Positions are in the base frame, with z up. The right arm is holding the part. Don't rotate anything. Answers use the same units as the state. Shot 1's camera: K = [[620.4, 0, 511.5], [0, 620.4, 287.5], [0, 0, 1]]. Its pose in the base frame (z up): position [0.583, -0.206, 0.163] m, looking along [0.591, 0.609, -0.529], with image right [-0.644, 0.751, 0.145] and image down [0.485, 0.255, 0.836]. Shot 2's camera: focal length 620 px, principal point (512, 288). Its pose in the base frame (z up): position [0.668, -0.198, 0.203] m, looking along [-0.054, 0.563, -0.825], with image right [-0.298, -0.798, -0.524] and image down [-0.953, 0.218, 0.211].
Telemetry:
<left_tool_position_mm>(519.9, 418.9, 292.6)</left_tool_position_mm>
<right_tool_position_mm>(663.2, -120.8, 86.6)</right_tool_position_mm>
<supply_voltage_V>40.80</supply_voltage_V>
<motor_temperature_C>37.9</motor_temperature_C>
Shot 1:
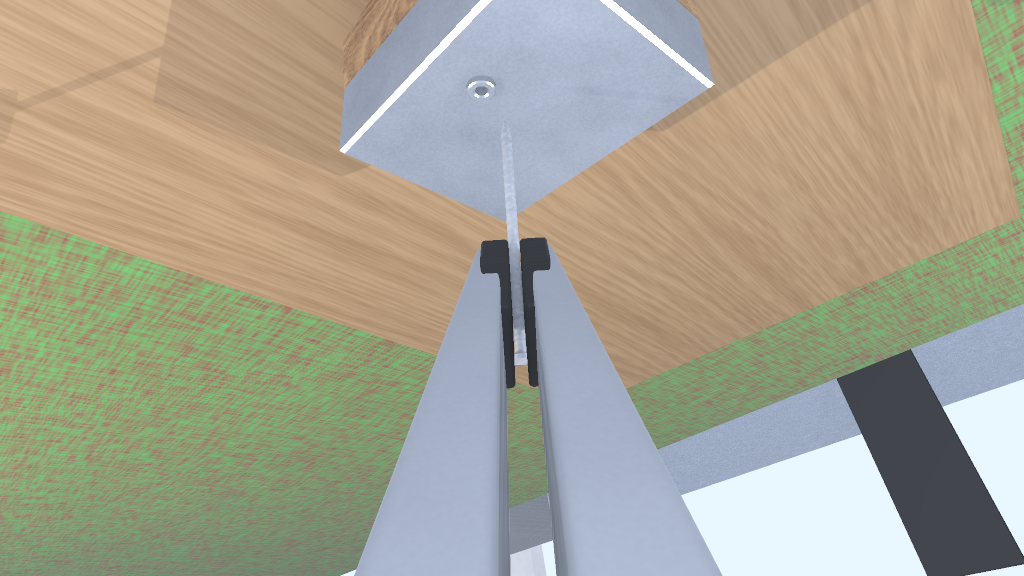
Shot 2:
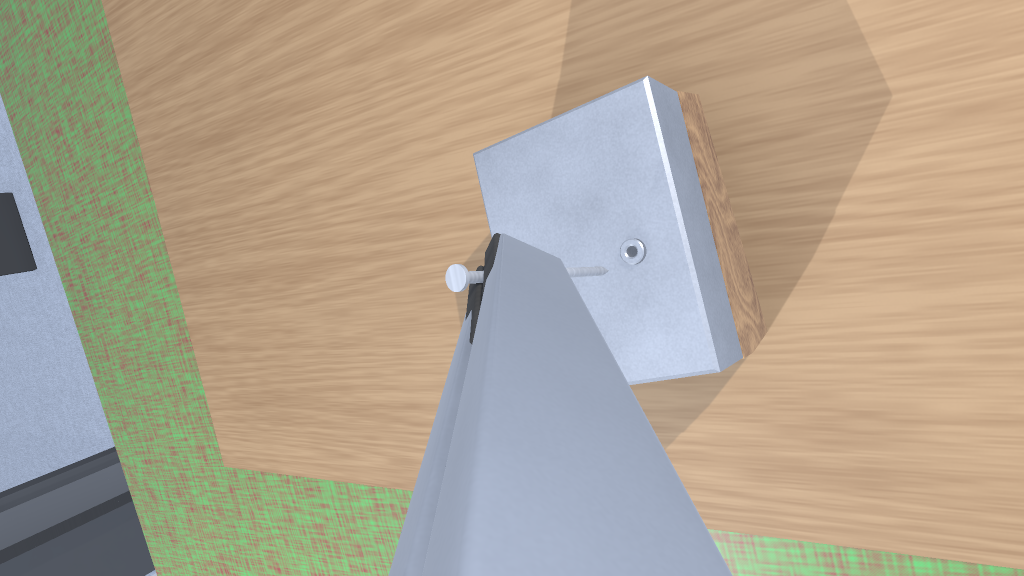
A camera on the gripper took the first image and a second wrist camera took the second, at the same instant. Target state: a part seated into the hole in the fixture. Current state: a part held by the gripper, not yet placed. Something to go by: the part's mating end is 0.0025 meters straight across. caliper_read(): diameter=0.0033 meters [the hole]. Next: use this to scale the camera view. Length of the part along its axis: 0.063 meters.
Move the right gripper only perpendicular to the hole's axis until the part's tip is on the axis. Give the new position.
(667.5, -124.5, 86.0)
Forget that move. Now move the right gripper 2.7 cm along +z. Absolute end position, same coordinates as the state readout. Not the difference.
(663.2, -120.8, 113.6)
